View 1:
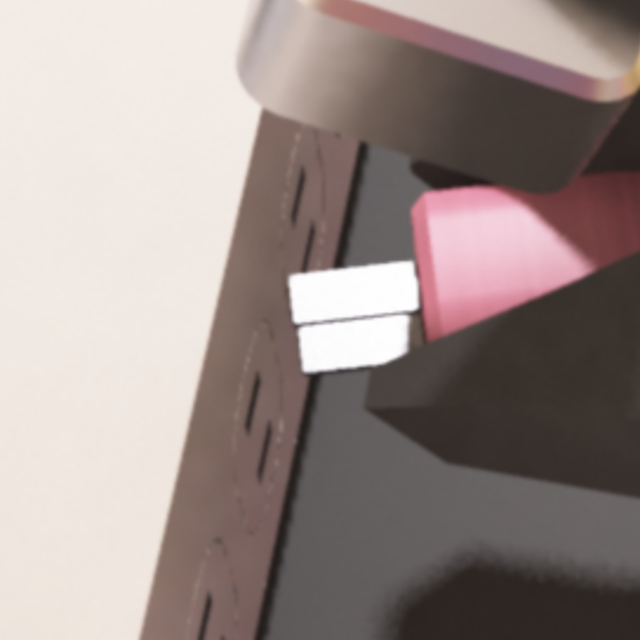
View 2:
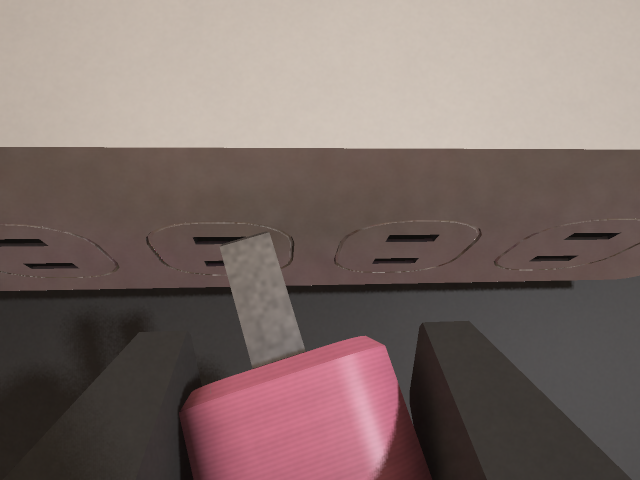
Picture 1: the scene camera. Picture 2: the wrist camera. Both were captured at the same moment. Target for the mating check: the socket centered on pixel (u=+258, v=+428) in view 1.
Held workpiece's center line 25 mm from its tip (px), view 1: [497, 304]
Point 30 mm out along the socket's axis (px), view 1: [491, 455]

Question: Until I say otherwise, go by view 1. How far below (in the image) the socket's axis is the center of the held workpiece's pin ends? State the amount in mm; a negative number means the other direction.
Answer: -13.0

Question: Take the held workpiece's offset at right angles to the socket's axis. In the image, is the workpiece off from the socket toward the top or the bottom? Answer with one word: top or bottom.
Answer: top
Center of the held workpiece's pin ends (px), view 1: [294, 328]

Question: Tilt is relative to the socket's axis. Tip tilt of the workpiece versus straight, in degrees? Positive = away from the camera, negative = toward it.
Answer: -8.4°

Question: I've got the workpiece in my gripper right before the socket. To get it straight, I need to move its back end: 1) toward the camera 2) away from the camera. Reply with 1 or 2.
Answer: 1
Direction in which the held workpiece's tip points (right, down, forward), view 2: [-0.30, -0.91, 0.28]
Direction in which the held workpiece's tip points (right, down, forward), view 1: [-0.99, 0.12, -0.04]

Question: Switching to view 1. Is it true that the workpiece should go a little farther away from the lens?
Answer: Yes

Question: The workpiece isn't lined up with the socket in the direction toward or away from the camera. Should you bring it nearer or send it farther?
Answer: Farther
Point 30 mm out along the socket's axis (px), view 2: [219, 441]
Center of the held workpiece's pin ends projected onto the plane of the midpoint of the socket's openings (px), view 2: [250, 214]
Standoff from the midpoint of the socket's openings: 5.6 mm

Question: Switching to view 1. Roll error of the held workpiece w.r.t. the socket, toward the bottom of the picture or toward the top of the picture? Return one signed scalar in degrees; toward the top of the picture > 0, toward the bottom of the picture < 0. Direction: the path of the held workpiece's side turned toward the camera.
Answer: -3.1
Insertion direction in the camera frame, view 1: [-0.99, -0.12, 0.09]
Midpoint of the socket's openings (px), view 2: [224, 252]

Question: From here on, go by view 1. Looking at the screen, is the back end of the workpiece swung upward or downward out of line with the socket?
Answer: upward

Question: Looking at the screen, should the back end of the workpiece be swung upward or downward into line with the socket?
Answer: downward
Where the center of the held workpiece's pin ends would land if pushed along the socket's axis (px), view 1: [250, 322]
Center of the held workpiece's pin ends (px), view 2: [250, 252]
